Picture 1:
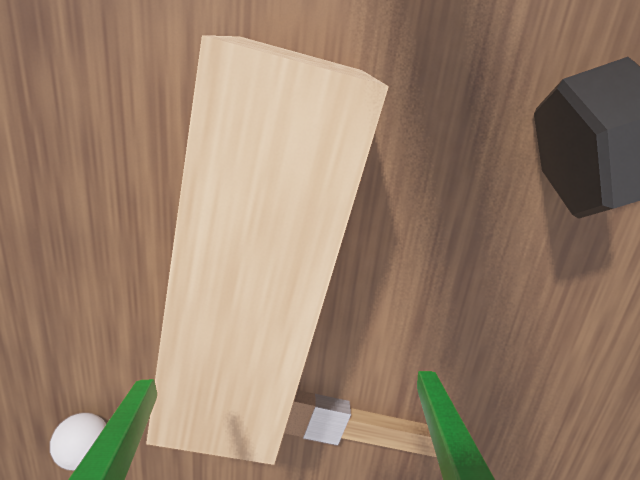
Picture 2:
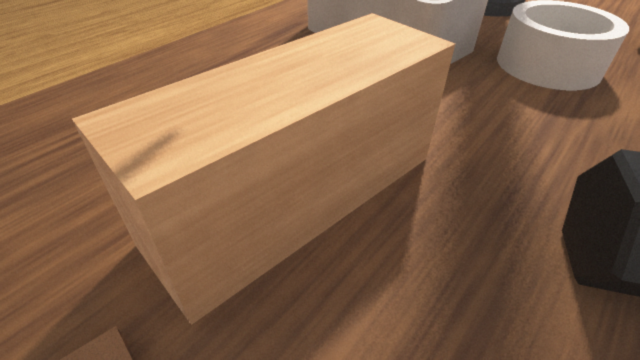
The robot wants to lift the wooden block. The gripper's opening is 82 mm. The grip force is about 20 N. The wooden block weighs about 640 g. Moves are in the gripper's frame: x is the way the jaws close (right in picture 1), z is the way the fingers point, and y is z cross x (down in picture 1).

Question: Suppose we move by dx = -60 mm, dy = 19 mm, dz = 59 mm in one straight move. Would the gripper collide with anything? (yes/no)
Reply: yes

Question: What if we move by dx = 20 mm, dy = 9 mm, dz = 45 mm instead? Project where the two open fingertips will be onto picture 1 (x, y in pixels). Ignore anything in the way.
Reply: [243, 326] and [440, 320]

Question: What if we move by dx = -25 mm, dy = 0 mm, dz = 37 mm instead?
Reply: [122, 321] and [333, 315]

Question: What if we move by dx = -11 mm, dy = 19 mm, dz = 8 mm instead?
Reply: [141, 415] and [377, 408]

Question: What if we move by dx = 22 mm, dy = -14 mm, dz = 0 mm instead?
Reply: [220, 348] and [492, 340]

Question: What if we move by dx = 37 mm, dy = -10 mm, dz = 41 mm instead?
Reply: [279, 288] and [489, 282]

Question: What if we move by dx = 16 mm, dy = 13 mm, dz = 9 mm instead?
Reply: [217, 395] and [455, 388]

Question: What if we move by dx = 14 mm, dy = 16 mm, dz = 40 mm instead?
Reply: [226, 346] and [425, 340]
